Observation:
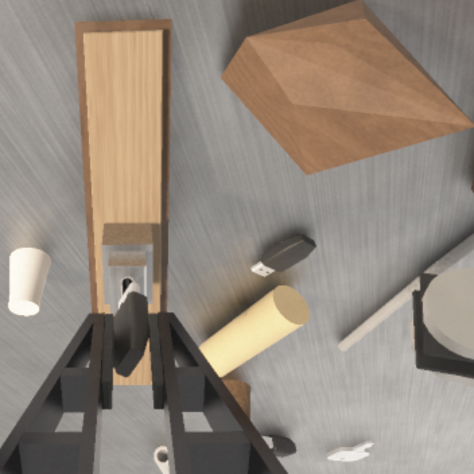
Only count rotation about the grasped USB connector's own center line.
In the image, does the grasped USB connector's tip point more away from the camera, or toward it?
away
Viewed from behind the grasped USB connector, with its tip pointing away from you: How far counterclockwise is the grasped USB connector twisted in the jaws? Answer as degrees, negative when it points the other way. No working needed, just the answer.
-30
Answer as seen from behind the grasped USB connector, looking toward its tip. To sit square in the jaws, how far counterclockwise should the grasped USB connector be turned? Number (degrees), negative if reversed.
+30
